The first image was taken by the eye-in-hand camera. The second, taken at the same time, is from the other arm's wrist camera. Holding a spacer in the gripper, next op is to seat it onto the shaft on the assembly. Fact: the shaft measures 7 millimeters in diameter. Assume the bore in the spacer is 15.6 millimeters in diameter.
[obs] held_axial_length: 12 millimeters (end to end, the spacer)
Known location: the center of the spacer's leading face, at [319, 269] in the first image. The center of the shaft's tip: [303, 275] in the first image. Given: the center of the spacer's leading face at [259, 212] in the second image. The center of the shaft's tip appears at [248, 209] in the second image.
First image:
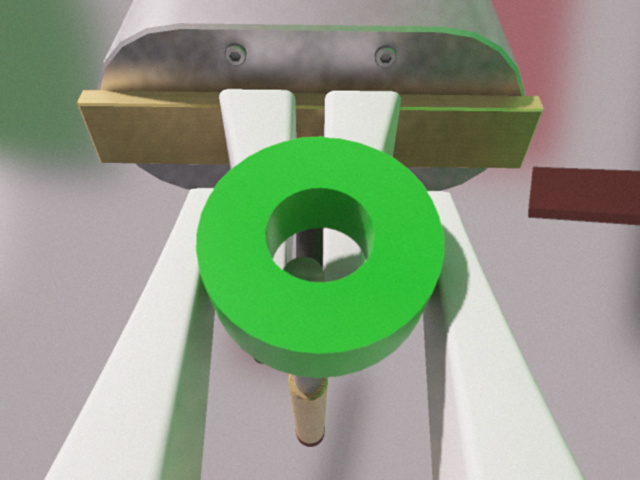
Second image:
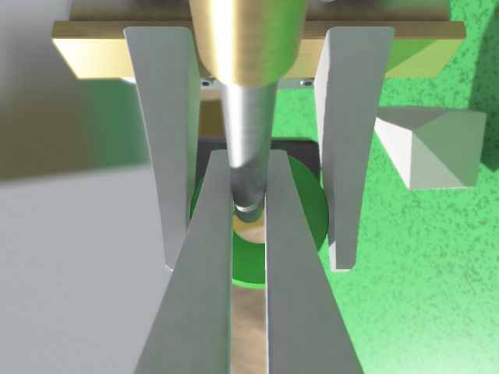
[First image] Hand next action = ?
It's lined up and straight, so push it straight on.
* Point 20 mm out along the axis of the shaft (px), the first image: [299, 209]
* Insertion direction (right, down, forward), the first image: [-0.01, 0.49, 0.87]
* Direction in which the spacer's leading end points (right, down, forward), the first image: [-0.01, 0.49, 0.87]
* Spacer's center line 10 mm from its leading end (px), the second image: [258, 222]
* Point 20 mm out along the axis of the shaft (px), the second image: [248, 227]
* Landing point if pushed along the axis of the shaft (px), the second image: [259, 211]
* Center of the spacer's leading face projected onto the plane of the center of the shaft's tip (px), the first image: [319, 273]

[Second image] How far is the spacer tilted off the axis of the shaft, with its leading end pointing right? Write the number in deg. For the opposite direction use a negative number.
0
